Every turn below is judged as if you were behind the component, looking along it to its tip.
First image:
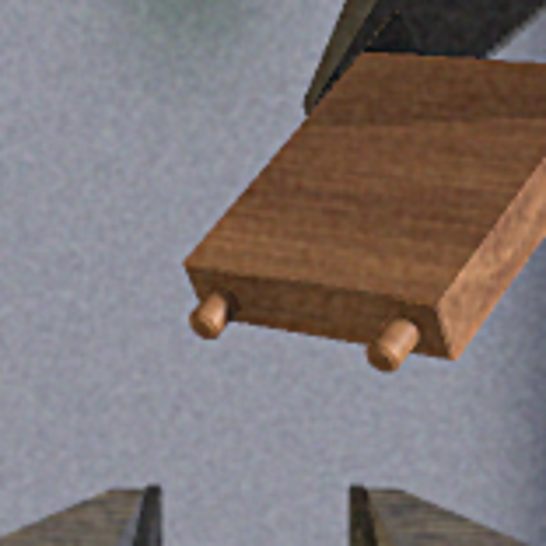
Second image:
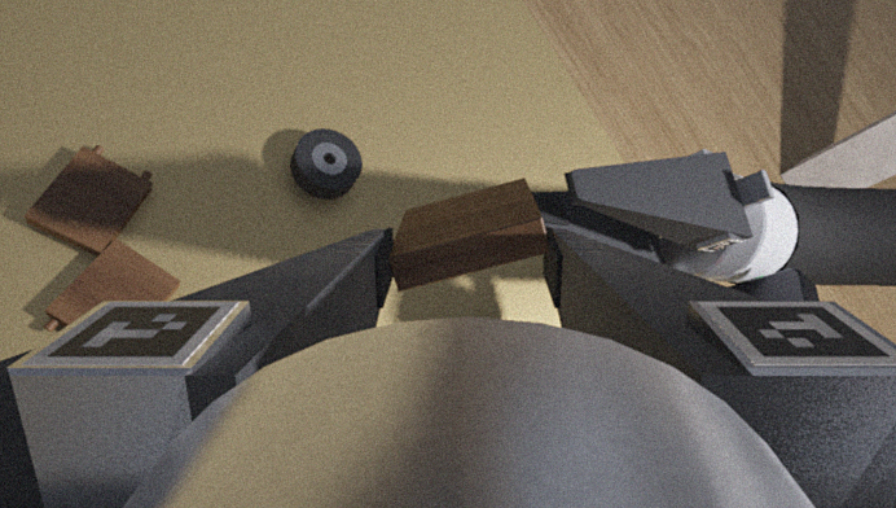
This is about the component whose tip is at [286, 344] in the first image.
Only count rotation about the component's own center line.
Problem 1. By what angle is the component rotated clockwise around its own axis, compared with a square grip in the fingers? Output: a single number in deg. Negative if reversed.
-15.5

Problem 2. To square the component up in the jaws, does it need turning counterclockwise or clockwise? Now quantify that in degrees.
clockwise, 15.5°
